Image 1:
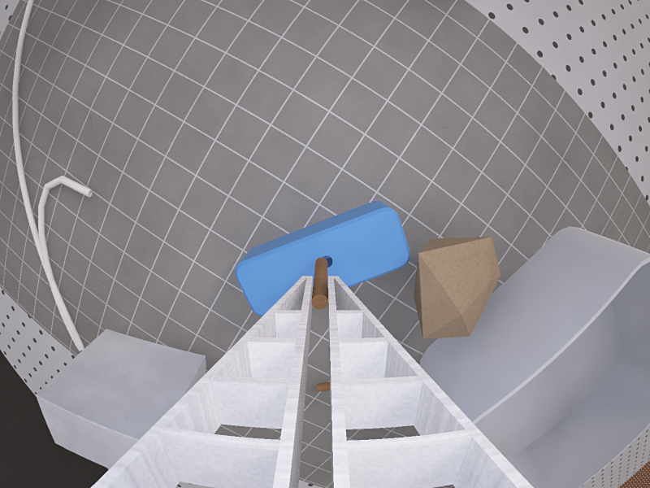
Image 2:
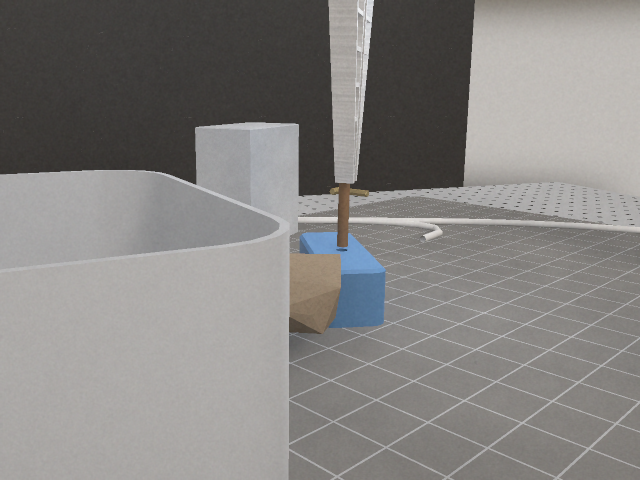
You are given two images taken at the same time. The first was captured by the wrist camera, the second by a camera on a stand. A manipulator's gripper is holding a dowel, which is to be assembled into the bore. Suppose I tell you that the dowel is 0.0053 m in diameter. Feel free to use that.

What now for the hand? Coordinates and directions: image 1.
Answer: Move the dowel 2.3 mm right. Then slide it straight in.
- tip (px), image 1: (321, 263)
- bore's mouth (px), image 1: (326, 261)
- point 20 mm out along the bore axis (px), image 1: (327, 277)
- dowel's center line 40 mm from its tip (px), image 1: (320, 299)
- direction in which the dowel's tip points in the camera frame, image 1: [0.00, -0.24, 0.97]
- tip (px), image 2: (342, 246)
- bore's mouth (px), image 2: (341, 249)
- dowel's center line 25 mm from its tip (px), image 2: (344, 194)
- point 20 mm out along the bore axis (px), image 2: (342, 209)
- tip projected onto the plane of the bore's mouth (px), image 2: (342, 248)
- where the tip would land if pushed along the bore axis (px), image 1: (321, 262)
